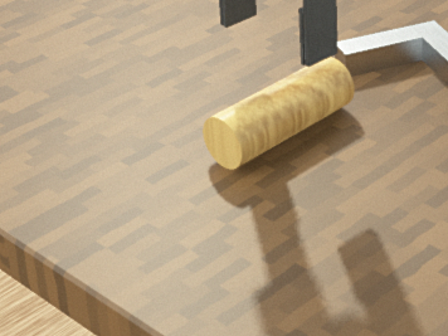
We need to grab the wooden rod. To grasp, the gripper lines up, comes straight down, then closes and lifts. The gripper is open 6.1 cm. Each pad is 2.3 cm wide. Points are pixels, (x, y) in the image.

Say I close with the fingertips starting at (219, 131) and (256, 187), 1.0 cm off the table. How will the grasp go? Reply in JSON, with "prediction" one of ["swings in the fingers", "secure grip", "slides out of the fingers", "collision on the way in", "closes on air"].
{"prediction": "collision on the way in"}
